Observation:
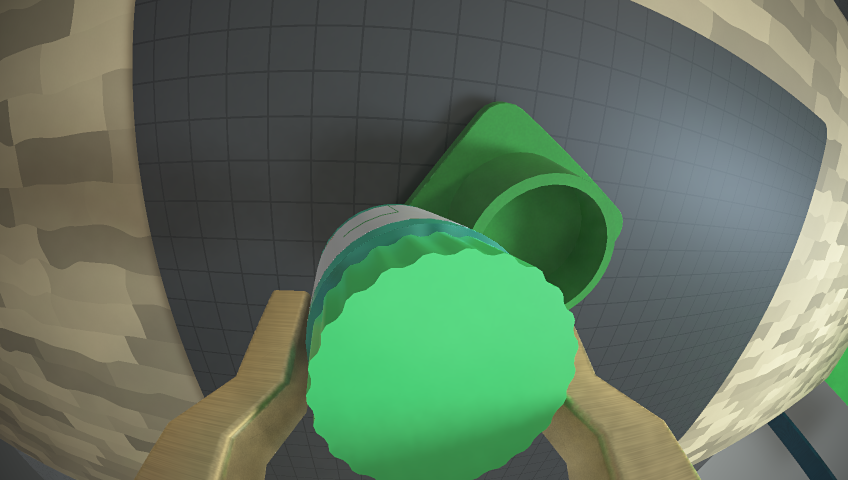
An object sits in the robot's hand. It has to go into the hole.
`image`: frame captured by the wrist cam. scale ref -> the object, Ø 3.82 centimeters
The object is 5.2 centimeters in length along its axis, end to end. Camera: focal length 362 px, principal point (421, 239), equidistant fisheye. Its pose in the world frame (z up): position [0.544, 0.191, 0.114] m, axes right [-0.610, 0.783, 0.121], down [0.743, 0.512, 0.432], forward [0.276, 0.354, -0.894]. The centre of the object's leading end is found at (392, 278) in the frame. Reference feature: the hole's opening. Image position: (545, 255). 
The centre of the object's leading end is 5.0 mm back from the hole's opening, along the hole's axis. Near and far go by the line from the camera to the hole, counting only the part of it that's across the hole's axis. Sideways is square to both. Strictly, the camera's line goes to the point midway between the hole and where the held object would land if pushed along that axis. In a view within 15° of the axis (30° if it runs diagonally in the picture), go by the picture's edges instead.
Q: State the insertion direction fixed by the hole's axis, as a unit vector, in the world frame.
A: [0.00, 0.00, -1.00]
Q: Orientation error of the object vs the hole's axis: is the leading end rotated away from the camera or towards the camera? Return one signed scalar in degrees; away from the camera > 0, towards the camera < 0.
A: 11
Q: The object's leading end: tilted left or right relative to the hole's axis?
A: Left
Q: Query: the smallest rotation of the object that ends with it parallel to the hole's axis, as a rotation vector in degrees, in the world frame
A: [-4, 16, 0]
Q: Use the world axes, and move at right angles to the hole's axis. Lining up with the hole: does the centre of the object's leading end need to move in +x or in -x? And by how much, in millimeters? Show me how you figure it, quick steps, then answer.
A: Move right ≈ 39.9 mm, along [-0.90, 0.43, 0.00]
Move away from the camera ≈ 19.2 mm, along [0.43, 0.90, 0.00]
x: 39.9 × -0.9 + 19.2 × 0.43 = -27.7 mm
Answer: -x, 27.7 mm
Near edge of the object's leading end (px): (356, 222)
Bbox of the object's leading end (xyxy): [325, 211, 456, 338]
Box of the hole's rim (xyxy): [474, 184, 607, 315]
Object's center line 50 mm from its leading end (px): (451, 384)
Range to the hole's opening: 10.7 cm
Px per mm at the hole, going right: 3.3
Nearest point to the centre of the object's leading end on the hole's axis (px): (552, 264)
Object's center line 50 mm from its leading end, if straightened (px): (412, 453)
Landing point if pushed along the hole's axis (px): (391, 268)
